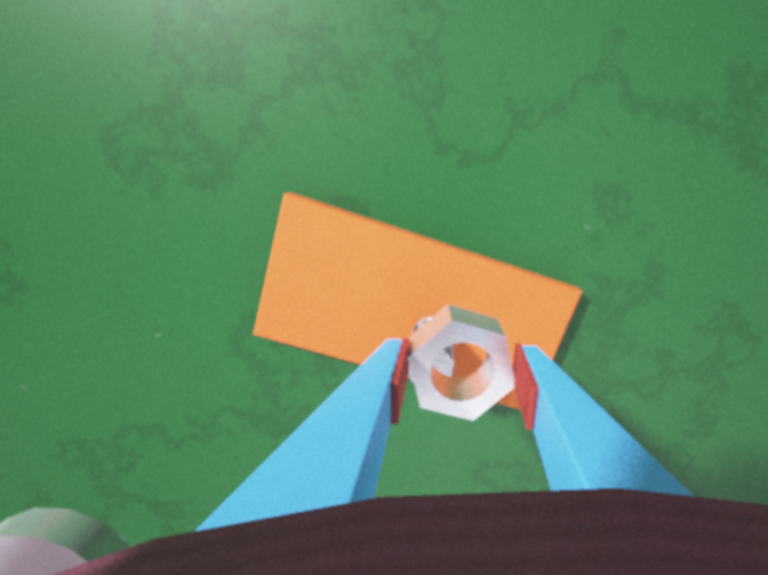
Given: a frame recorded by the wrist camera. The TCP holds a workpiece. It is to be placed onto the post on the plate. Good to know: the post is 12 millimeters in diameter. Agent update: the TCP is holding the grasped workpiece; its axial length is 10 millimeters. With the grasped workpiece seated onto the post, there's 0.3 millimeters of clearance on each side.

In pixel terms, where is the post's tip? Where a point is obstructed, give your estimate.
(430,370)

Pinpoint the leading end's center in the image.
(458,350)

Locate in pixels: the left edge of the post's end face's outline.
(407,371)

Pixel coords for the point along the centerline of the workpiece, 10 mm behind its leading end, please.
(462,372)

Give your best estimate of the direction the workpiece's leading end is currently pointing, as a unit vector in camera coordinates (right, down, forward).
[-0.10, -0.31, 0.94]

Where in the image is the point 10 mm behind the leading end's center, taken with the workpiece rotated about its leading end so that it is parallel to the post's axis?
(460,371)

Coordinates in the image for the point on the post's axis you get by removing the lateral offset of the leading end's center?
(429,393)

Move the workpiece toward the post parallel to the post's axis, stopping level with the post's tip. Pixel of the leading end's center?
(456,331)

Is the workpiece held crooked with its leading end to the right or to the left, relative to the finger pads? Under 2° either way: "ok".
left

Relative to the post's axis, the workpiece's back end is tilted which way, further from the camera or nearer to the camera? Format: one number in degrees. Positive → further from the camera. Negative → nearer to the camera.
+1

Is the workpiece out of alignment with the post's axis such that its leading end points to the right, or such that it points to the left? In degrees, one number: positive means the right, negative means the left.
-3

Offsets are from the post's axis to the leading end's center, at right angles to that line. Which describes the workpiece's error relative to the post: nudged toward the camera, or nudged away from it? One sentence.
It's nudged toward the camera.

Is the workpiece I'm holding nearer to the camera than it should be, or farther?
It's nearer than it should be.
